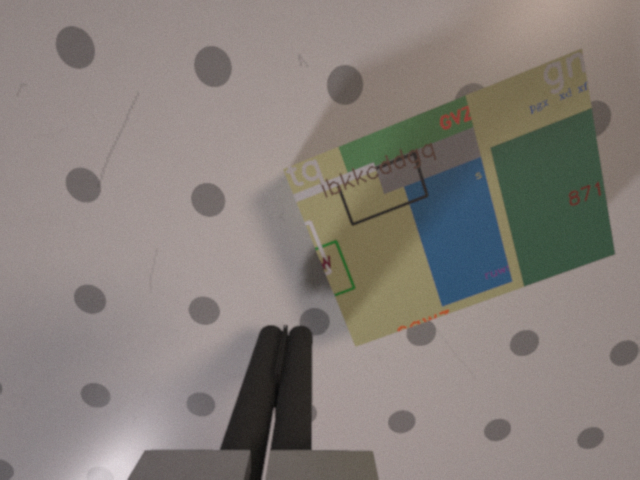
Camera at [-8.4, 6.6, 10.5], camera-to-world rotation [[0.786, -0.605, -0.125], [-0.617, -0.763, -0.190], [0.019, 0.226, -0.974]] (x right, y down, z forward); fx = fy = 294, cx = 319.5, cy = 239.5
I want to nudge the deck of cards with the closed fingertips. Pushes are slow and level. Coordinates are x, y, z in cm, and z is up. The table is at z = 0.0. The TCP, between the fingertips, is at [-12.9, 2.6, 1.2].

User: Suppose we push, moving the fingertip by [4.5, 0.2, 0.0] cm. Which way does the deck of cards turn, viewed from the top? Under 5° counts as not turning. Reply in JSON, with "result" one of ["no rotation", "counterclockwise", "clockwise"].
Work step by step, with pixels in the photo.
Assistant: The push goes from [285, 343] to [386, 261].
In the photo, it goes mostly right.
The center of mass is at [444, 210]. Projected to the push's height, it's at [448, 211].
The push's line passes through the center of mass.
Pushing right, through the center of mass, slides it with almost no turn.
Answer: {"result": "no rotation"}

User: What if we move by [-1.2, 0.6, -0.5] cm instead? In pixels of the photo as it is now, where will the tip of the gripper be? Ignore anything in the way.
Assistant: [251, 344]

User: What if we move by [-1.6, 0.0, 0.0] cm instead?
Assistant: [252, 367]

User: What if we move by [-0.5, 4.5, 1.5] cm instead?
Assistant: [164, 270]
